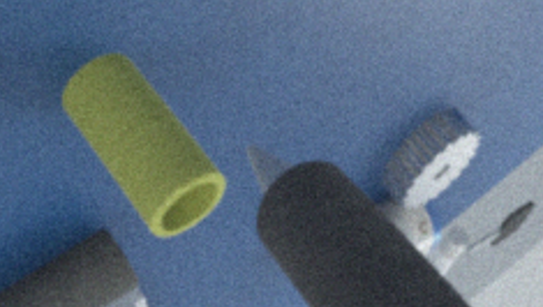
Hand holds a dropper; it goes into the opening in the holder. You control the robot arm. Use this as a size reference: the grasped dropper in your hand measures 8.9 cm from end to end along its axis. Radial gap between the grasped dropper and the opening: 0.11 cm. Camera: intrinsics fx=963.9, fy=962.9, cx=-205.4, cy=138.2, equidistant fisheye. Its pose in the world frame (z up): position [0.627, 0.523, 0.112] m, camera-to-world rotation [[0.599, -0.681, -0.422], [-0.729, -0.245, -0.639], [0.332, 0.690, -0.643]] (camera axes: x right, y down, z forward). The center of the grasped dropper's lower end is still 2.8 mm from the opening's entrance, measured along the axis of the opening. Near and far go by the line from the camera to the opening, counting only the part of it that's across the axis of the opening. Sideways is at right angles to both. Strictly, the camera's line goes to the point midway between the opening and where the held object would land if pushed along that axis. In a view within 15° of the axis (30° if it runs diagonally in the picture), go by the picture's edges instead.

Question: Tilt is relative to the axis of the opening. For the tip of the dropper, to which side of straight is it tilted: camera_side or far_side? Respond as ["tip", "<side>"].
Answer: ["tip", "far_side"]
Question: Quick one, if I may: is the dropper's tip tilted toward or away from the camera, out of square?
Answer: Away
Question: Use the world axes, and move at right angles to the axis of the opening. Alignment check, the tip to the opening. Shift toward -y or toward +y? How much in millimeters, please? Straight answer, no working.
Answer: 5 mm -y
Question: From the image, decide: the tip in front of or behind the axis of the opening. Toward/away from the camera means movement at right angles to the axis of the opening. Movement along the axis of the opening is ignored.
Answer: in front
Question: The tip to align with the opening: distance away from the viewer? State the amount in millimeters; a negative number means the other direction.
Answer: +8
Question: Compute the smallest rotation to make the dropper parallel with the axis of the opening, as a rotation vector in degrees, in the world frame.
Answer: [28, -5, 0]
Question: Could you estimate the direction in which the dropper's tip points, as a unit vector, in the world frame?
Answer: [-0.09, -0.47, -0.88]
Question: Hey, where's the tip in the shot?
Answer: (252, 150)
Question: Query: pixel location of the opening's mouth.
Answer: (189, 207)
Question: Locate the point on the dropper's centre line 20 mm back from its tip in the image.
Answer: (300, 204)
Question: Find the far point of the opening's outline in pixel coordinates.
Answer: (199, 217)
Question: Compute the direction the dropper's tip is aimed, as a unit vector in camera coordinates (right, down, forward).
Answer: [0.00, -0.43, 0.90]
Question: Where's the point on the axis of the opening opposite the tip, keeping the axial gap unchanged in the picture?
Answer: (197, 217)
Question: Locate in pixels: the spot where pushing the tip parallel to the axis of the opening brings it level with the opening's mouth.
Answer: (243, 139)
